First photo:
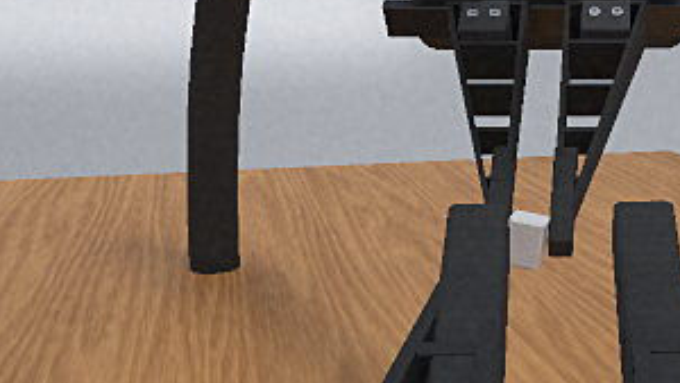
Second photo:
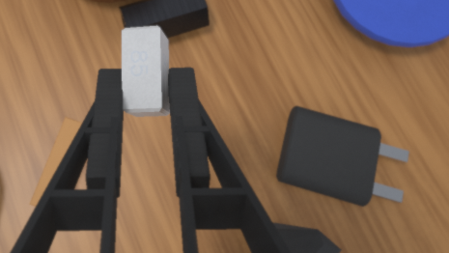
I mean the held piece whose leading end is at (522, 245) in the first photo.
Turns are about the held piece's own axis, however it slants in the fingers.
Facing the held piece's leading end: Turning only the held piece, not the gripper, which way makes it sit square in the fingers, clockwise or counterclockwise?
Counterclockwise
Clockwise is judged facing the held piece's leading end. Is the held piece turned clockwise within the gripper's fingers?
Yes
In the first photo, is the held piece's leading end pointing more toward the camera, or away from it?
Toward
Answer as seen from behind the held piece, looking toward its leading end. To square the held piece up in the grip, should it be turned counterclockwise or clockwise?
Clockwise
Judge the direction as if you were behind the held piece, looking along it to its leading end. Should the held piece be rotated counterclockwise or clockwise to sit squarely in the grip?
Clockwise
